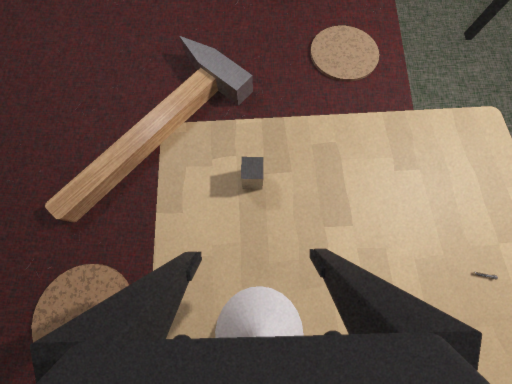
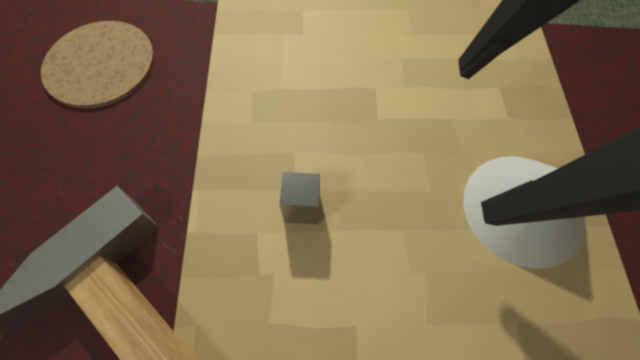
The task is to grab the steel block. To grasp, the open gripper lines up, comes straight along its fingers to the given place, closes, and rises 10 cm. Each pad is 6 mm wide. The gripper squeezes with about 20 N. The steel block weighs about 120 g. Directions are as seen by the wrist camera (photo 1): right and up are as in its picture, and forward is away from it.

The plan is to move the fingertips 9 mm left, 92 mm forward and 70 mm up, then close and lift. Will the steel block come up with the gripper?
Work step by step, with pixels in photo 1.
Open fingertips: (214, 160) and (279, 159)
Their height above the table: 24 mm
Way in: clear.
The fingers overlap it by 11 mm from their tips.
Width at the pads: 20 mm
Once gripped, the pads press on it head-on.
Weight: about 120 g
Center of mass: (252, 173)
The pads can hold that.
Answer: Yes.
